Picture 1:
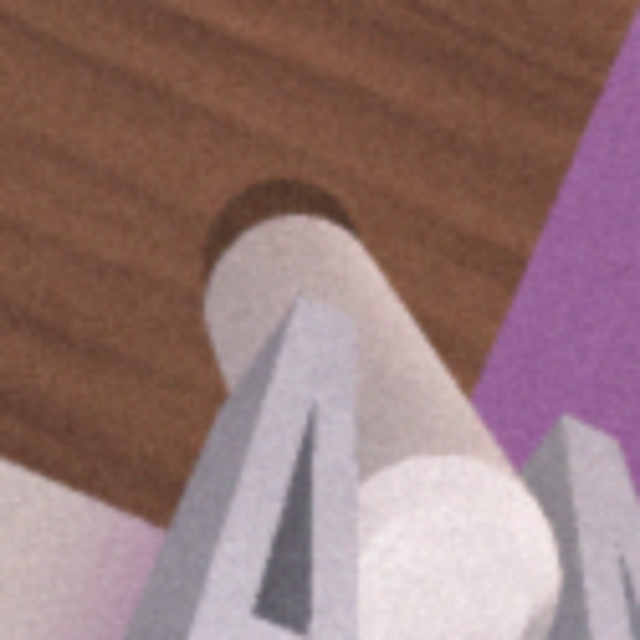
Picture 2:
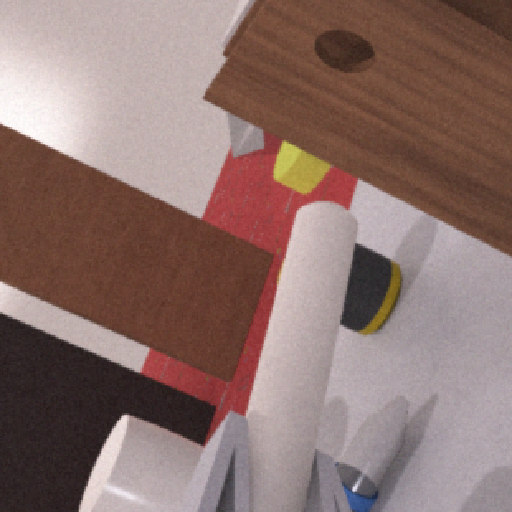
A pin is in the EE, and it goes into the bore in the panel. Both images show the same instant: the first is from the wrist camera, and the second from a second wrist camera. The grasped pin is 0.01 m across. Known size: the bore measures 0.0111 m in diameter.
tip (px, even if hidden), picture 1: (291, 299)
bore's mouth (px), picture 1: (281, 260)
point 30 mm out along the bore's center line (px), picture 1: (379, 321)
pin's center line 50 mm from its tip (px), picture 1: (435, 586)
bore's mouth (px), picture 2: (344, 51)
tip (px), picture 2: (328, 215)
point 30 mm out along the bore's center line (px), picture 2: (297, 189)
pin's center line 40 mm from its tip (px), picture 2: (274, 458)
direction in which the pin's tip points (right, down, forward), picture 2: [0.21, -0.76, 0.61]
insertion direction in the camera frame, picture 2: [0.28, -0.80, 0.53]
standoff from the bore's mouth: 32 mm
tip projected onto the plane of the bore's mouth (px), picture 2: (375, 64)
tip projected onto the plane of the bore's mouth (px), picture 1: (199, 238)
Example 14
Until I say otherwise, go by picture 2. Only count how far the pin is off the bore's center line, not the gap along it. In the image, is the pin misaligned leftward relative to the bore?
No
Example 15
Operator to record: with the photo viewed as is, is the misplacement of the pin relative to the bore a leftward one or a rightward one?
Rightward
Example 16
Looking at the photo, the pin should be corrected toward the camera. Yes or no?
Yes
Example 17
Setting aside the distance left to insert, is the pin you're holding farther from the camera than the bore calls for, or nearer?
Farther
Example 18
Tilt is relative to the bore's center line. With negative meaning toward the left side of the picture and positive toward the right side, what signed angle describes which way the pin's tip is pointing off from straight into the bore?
-3.8°
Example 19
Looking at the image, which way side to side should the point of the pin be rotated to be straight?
Right
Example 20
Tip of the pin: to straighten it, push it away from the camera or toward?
Toward
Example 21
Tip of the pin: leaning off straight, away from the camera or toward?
Away
